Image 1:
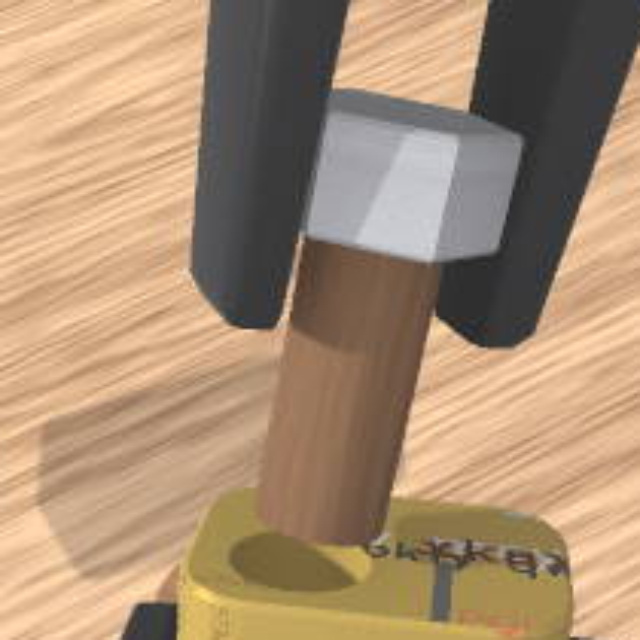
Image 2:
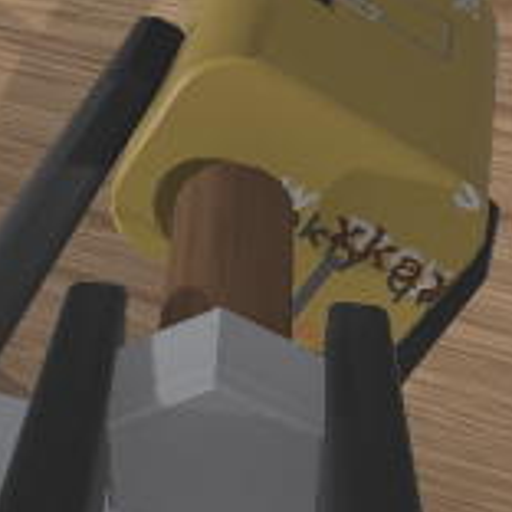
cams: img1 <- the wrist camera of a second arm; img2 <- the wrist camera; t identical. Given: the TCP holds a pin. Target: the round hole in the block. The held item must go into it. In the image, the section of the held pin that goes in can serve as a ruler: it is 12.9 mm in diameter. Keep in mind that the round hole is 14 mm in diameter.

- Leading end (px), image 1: [318, 517]
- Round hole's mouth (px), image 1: [300, 559]
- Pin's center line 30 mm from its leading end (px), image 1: [381, 214]
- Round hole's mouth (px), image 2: [215, 211]
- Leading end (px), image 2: [234, 213]
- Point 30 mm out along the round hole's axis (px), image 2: [160, 385]
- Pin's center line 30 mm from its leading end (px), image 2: [219, 404]
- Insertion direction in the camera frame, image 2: [0.20, -0.55, 0.81]
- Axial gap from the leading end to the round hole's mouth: 3.2 mm
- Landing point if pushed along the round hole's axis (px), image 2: [239, 196]
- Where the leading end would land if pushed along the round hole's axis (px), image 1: [316, 547]
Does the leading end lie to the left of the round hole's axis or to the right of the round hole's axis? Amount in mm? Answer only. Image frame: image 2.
Right, 2.0 mm
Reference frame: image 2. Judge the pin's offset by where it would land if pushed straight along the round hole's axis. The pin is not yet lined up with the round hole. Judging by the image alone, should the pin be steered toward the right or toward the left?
Toward the left
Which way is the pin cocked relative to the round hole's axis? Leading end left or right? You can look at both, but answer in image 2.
Left
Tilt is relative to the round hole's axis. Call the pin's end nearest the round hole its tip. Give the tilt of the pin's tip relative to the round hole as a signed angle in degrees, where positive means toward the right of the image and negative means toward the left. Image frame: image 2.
-7°
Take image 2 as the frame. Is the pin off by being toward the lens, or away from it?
Toward the lens, 2.8 mm.
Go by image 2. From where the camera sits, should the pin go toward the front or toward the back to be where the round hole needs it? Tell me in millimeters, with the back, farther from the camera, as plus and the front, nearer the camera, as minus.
+2.8 mm
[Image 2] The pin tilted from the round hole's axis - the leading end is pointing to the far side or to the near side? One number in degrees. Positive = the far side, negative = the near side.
0
